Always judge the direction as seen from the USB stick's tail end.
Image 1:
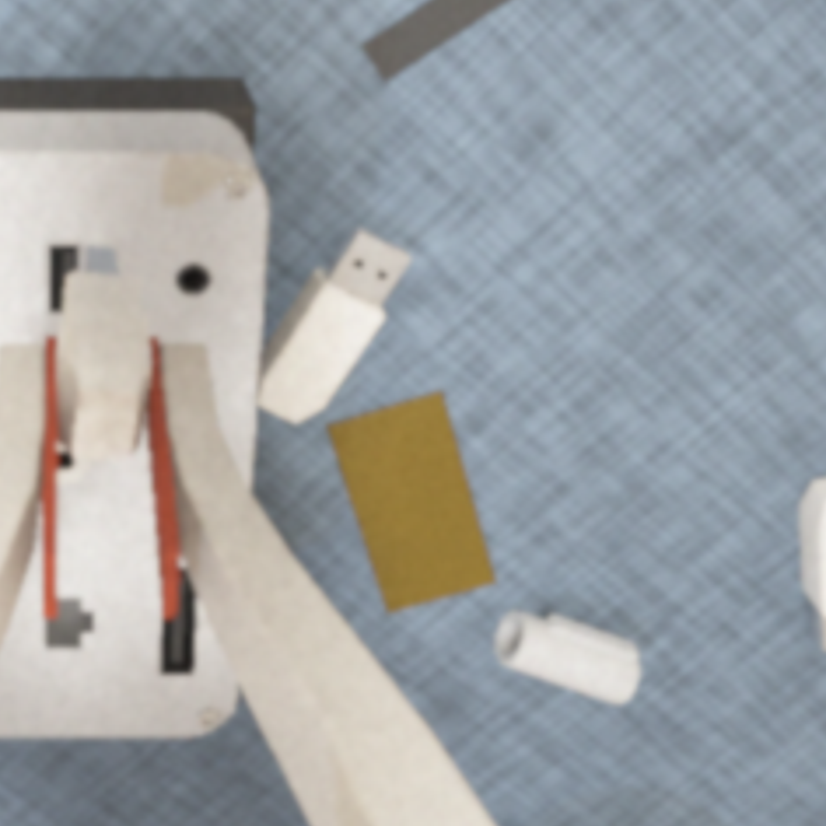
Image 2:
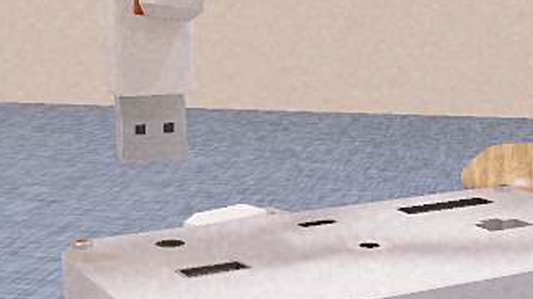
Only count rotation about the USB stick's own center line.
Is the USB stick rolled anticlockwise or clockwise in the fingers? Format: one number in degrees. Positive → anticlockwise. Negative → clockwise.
-6
